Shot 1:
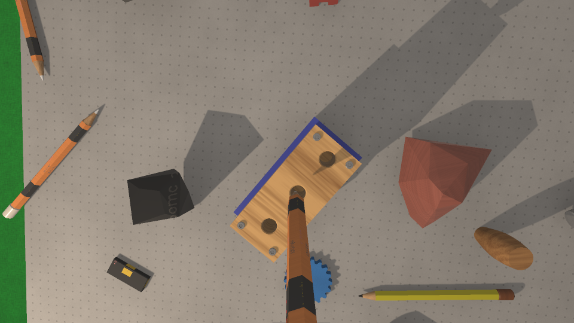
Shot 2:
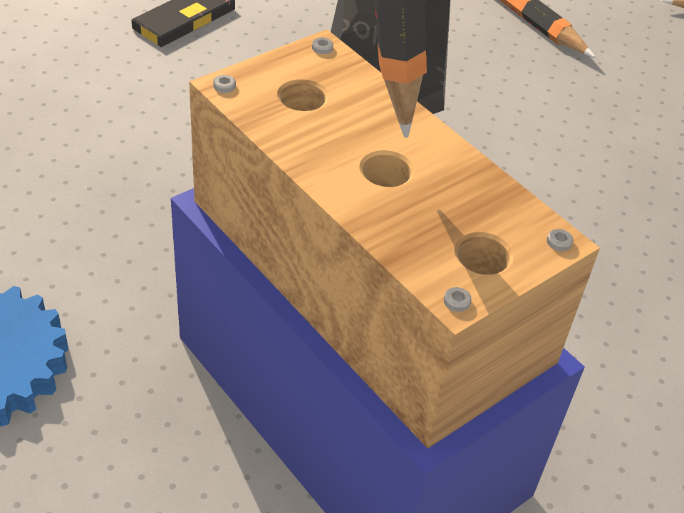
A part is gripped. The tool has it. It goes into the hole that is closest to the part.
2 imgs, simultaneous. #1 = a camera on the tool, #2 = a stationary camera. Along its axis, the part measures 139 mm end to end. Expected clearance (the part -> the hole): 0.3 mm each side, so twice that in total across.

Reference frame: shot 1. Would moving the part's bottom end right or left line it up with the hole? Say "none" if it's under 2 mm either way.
none

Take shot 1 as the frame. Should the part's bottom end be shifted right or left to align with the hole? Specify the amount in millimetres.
right, 1.4 mm

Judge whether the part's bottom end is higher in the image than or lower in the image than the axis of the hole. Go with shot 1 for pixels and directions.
higher

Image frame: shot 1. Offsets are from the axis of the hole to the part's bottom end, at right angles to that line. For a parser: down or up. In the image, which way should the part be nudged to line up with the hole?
down

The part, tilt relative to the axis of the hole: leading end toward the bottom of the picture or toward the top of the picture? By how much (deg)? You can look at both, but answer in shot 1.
up, 9°

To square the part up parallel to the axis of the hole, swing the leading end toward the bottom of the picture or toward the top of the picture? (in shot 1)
down

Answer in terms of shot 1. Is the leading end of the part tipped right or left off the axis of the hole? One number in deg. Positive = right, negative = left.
-3

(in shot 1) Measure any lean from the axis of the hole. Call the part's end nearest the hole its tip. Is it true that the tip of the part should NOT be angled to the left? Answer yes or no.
yes
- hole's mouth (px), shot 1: (298, 193)
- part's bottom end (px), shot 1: (295, 191)
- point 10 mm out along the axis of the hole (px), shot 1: (297, 196)
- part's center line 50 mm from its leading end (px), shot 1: (296, 228)
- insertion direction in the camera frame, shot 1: [0.06, -0.12, 0.99]
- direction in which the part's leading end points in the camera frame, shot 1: [0.00, -0.26, 0.96]
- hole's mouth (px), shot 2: (386, 168)
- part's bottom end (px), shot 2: (406, 136)
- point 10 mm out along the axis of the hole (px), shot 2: (392, 129)
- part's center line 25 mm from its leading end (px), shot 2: (400, 30)
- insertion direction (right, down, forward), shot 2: [-0.07, 0.69, 0.72]
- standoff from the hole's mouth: 7.9 mm
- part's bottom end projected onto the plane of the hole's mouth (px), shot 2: (401, 166)
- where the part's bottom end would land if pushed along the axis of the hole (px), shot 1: (295, 188)

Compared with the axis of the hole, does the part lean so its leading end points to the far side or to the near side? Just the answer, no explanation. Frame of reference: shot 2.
far side
